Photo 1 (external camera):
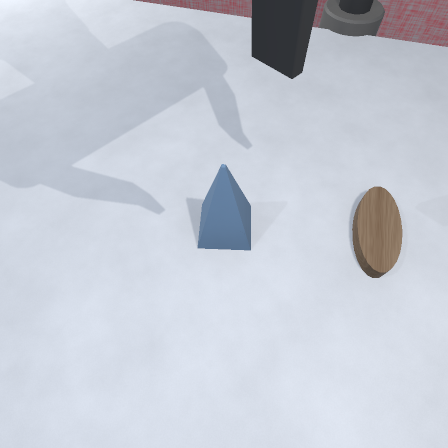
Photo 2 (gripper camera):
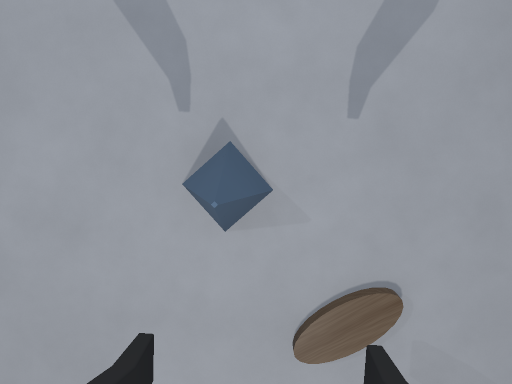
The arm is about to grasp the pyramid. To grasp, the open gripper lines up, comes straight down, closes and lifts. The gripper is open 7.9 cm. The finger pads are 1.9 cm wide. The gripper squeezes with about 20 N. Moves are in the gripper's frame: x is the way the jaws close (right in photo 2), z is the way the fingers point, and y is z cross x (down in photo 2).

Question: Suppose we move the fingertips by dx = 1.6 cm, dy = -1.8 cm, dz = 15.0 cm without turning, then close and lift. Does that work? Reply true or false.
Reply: false
